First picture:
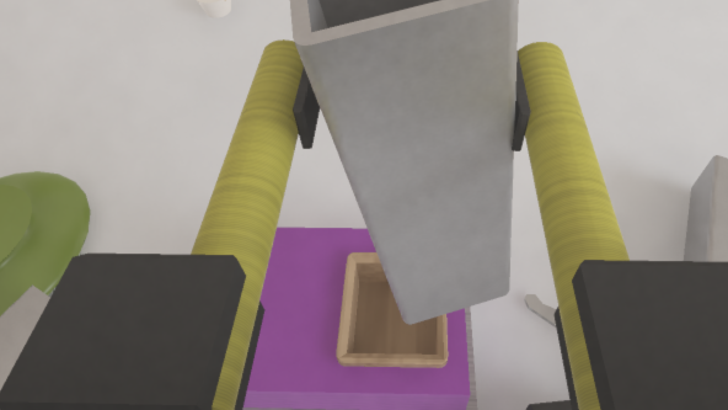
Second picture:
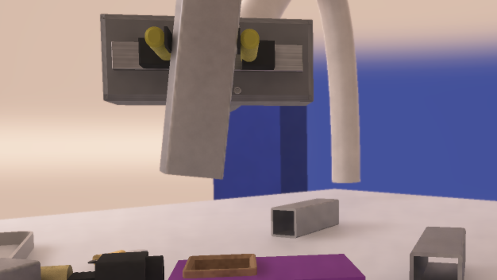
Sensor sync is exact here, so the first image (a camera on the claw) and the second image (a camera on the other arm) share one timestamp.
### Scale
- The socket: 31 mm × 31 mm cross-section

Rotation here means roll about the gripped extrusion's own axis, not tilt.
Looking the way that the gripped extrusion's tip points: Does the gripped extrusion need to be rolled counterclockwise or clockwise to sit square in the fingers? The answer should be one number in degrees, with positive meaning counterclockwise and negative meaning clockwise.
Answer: -14
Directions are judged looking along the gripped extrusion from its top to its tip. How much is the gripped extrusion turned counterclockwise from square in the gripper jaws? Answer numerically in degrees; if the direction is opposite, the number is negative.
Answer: +14
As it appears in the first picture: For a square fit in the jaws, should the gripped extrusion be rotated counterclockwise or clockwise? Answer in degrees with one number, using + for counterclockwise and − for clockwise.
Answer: -14
